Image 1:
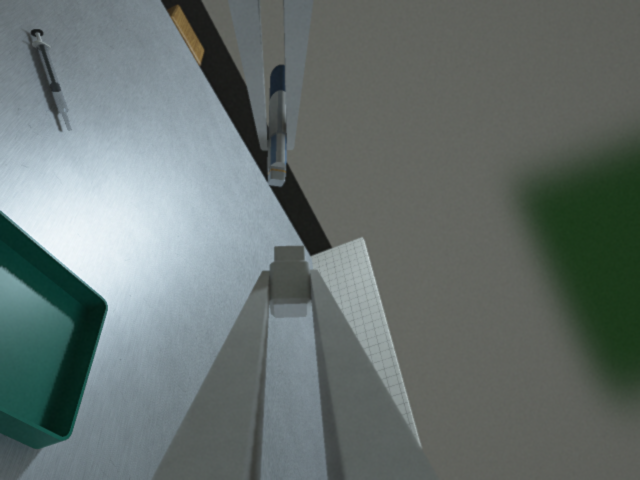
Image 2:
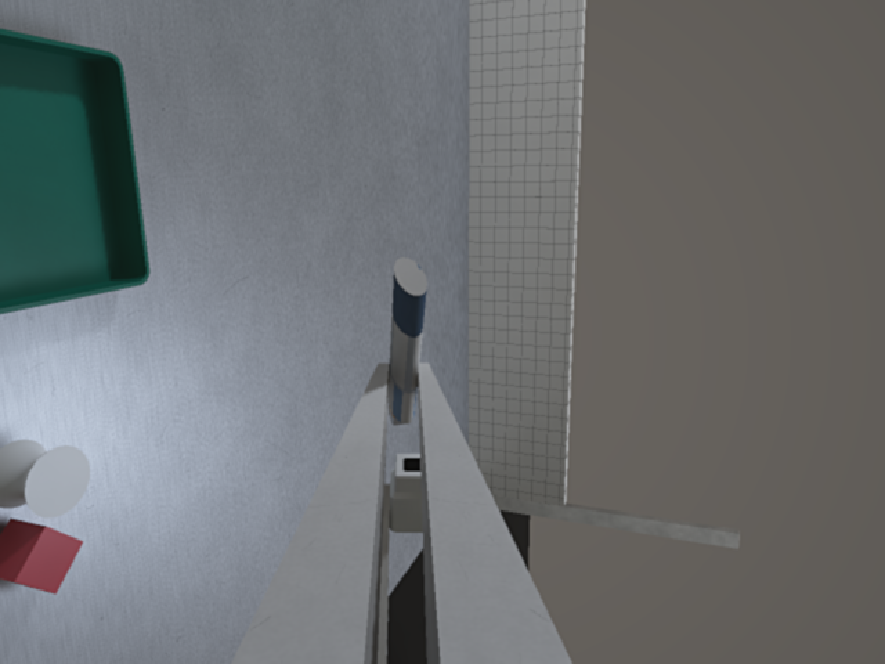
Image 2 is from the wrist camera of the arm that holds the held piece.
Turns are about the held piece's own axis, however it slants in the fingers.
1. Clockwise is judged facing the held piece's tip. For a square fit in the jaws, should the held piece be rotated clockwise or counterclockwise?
counterclockwise
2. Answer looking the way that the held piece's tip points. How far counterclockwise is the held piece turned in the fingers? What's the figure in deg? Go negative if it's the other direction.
15
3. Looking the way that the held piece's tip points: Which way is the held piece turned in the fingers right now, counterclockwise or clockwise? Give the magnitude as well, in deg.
counterclockwise, 15°
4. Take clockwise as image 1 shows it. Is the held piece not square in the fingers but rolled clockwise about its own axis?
yes
